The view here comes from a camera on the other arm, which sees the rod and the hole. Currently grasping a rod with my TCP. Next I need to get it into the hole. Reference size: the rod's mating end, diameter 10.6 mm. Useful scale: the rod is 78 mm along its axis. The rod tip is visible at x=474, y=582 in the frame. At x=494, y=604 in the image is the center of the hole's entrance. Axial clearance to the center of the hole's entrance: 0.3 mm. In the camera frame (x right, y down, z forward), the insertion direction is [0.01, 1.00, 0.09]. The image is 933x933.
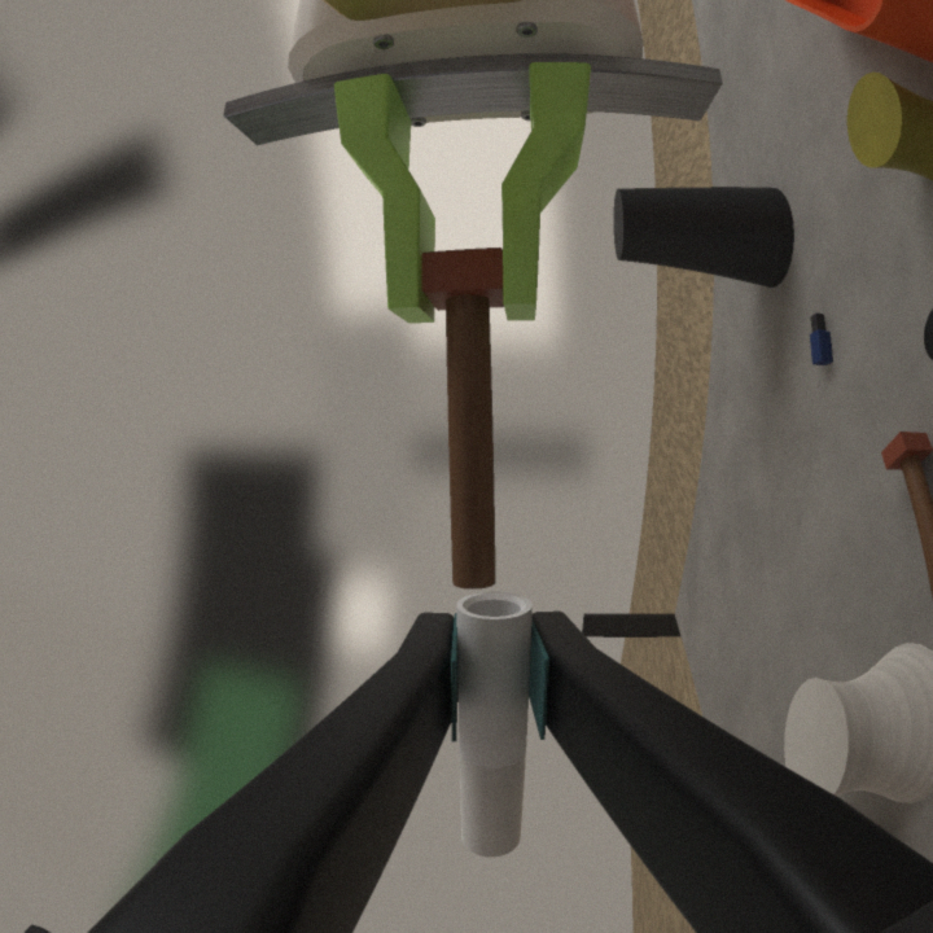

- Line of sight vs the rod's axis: 73°
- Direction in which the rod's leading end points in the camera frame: [0.02, 1.00, 0.06]
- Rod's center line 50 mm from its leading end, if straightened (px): x=472, y=374
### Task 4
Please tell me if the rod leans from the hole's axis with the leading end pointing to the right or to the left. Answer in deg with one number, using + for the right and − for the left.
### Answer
1
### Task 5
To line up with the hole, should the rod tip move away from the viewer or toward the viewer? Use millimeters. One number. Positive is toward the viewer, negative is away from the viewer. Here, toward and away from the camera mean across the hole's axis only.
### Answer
14
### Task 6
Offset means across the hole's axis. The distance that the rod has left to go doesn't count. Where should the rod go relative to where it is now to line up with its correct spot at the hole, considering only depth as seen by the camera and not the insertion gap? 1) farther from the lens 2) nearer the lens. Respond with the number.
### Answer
2
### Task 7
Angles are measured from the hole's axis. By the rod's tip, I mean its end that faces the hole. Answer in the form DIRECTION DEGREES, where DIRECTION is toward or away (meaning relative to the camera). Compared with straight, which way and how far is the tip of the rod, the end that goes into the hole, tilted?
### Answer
toward 2
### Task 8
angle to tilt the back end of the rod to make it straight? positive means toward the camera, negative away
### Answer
+2°
